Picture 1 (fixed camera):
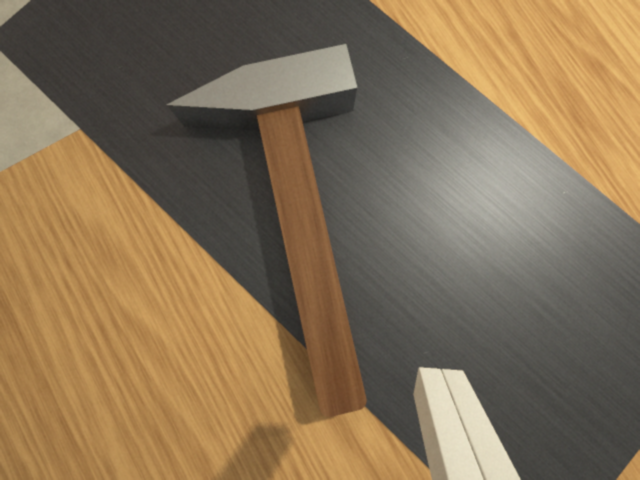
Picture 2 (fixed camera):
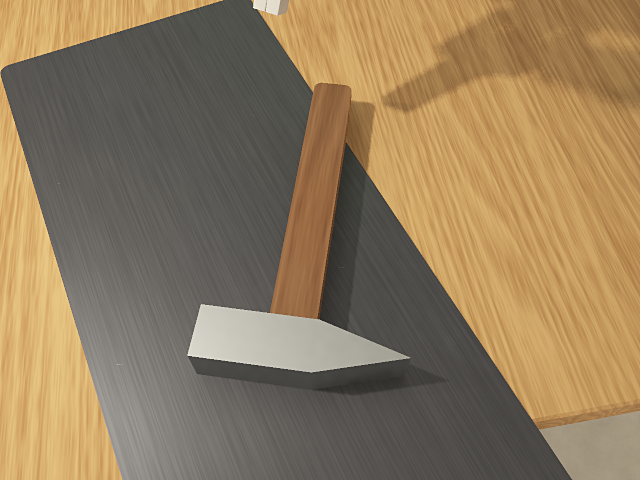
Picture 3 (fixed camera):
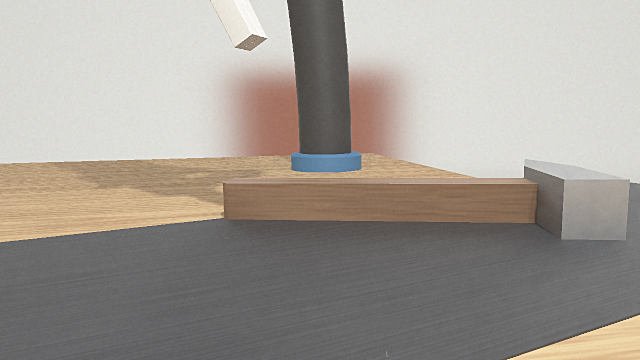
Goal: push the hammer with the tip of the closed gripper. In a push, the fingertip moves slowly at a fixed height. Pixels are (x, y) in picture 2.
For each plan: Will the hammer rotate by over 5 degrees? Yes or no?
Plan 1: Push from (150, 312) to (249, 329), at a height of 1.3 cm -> No
